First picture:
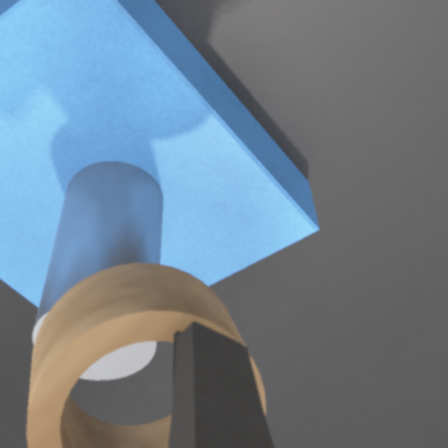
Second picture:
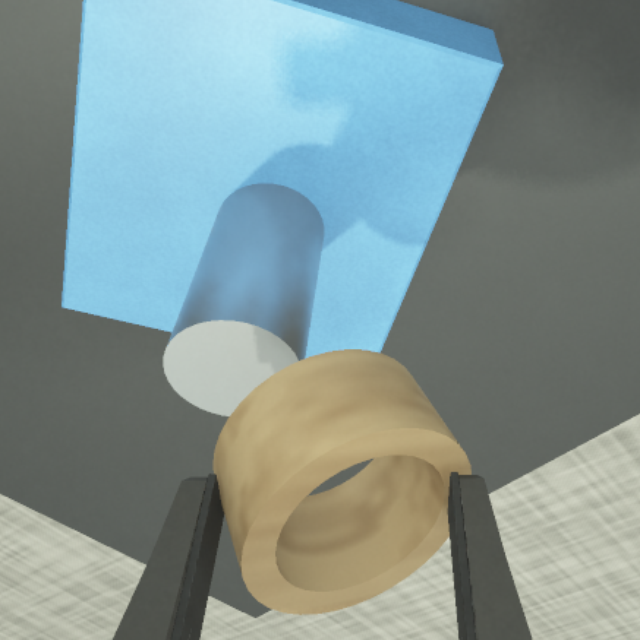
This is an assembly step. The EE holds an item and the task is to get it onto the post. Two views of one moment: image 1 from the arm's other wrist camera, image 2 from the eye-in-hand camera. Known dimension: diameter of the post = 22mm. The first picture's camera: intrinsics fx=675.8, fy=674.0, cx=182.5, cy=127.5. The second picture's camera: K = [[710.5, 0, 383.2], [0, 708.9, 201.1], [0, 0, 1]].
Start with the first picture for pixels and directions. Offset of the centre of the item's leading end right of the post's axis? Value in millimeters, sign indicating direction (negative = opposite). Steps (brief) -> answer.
Leading end at (136, 358), post at (94, 342)
Gap along the axis ≈ 12.3 mm
Pushed straight on, it lands at (141, 295)
Its miss has a component of 41.5 px right
Scale that way ≈ 5.81 px/mm
Offset = 41.5 / 5.81 = 7.1 mm
=> +7.1

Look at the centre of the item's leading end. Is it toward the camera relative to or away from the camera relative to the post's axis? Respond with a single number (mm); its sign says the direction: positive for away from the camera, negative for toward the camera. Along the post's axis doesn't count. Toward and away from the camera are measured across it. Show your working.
The first picture: leading end at (136, 358), post at (94, 342)
The second picture: leading end at (321, 437), post at (232, 371)
Let g be the gap along the axis, d the offset away from the first picture's camera, and s the offset to the right in the first picture
s ≈ 7.1 mm
In the first picture it looks 1.5 mm out along the axis: 0.8 g + 0.6 d - 0.02 s = 1.5
In the second picture it looks 14.6 mm across the axis (right is positive): -0.71 d + 0.71 s = 14.6
Solving: g = 12.2 mm, d = -13.5 mm
=> -13.5

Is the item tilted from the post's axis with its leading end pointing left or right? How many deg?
left, 7°

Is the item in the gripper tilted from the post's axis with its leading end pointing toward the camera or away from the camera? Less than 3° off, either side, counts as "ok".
away
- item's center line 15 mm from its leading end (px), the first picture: (148, 418)
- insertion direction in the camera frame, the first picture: [0.01, -0.57, 0.82]
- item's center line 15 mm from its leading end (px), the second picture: (361, 520)
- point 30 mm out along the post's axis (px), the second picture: (184, 554)
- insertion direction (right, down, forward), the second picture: [0.02, -0.55, 0.83]
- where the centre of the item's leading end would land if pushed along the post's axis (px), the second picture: (329, 372)
